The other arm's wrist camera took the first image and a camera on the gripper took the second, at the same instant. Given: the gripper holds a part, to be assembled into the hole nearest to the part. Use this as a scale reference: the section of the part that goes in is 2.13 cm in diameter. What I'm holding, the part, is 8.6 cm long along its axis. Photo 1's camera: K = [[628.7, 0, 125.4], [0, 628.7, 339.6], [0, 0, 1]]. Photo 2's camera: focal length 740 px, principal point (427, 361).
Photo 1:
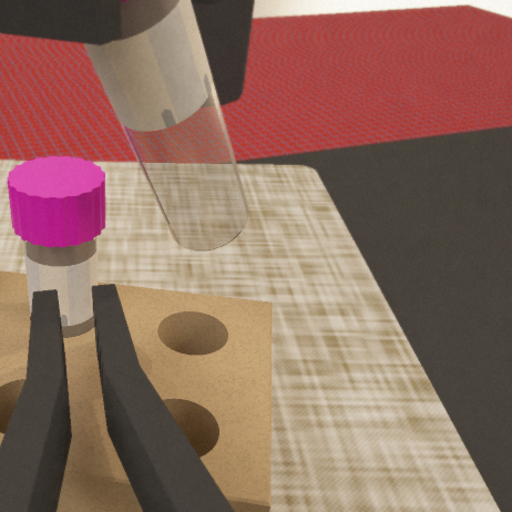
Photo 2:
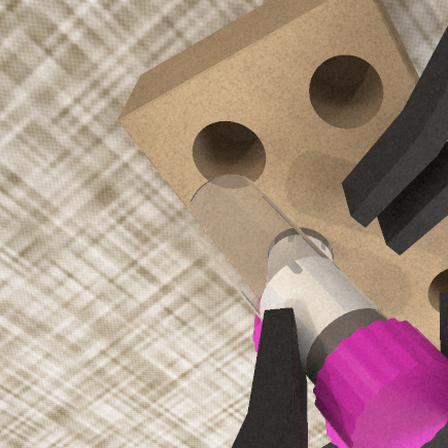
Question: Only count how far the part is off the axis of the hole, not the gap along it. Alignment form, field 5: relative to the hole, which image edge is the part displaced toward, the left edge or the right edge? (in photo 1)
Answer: Right edge
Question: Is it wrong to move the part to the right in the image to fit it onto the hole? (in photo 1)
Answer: Yes
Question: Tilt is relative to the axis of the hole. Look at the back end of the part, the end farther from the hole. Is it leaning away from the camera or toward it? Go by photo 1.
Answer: Toward it
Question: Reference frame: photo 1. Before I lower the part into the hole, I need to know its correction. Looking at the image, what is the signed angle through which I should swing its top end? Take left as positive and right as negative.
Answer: -18°
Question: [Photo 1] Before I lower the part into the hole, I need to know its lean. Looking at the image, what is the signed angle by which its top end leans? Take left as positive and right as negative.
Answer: 18°
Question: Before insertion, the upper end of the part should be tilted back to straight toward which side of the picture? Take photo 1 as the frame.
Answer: Right
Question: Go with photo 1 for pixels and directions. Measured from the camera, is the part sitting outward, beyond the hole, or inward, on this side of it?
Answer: Inward
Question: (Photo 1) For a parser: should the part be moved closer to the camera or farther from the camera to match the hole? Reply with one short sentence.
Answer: It should be moved farther from the camera.
